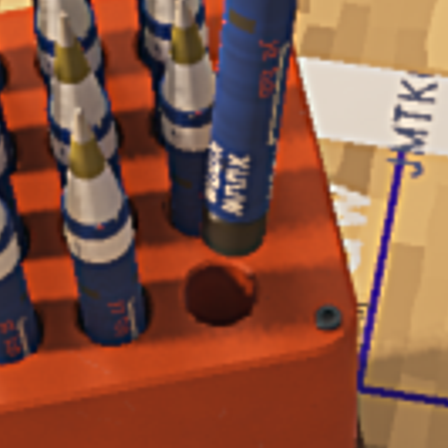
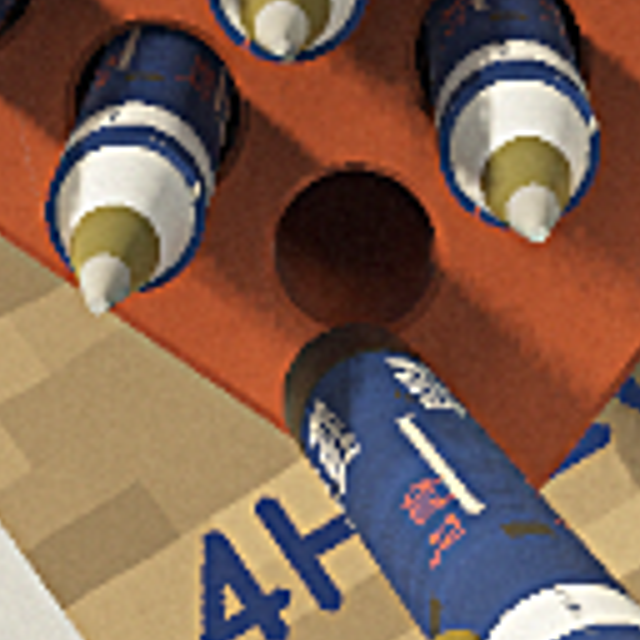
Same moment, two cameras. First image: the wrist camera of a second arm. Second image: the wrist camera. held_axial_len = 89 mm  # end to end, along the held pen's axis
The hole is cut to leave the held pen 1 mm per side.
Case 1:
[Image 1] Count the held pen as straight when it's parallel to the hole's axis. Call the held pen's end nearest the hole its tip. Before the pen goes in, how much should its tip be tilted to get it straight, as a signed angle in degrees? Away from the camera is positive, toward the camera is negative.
+8°

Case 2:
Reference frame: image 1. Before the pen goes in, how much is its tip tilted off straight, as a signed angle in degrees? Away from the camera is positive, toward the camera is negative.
-8°

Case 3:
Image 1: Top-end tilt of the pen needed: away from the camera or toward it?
The top end needs tilting 8° toward the camera.

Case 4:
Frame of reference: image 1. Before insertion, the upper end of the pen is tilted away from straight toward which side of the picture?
Right

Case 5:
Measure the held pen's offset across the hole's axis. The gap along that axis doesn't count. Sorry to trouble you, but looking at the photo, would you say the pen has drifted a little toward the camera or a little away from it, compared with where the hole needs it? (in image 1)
toward

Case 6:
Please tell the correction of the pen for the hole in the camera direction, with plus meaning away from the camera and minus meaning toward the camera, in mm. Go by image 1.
+3.3 mm

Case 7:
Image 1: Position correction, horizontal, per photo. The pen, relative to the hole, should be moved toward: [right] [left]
Left
